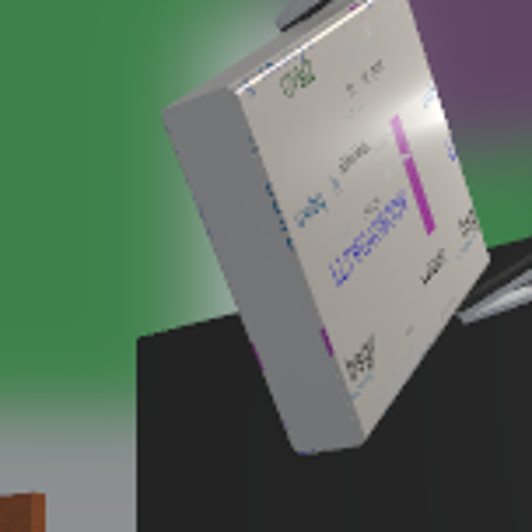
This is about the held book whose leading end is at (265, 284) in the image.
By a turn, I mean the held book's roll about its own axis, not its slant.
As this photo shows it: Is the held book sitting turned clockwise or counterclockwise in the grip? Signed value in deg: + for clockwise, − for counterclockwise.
13
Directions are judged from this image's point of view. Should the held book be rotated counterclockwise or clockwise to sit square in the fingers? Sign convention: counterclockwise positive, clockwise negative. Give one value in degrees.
13
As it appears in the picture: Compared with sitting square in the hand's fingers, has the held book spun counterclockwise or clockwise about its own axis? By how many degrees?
13 degrees clockwise
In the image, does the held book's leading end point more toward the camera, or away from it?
Toward
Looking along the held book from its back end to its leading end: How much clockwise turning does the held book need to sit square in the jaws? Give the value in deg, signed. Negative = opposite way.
13
